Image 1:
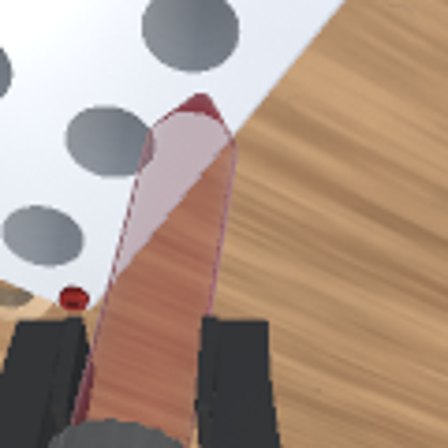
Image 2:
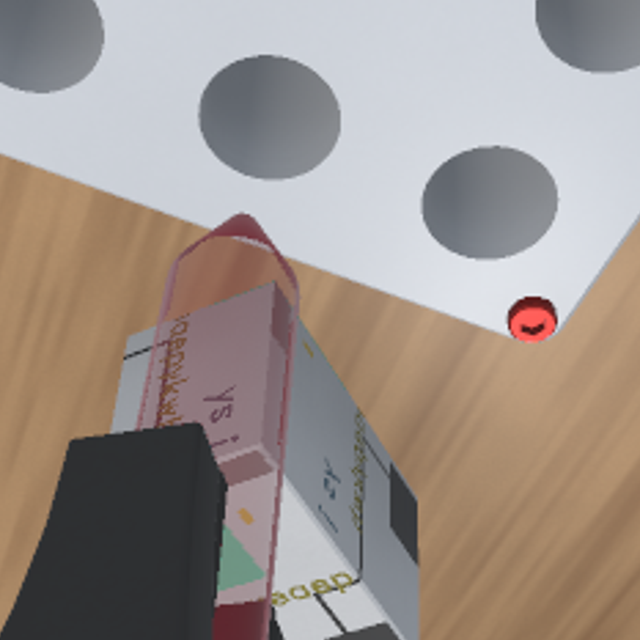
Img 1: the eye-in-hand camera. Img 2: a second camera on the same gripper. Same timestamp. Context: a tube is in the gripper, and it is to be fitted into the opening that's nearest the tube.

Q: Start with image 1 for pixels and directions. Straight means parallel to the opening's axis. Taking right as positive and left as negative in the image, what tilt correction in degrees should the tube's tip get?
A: -4°

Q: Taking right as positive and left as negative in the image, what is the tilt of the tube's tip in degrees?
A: 4°

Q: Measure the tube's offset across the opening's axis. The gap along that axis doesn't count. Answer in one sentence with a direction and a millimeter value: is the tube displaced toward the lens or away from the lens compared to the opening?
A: It is displaced 2.5 mm away from the lens.

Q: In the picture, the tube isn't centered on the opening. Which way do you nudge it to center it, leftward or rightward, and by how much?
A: Leftward, 3.2 mm

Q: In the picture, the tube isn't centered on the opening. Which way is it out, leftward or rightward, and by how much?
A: Rightward, 3.2 mm
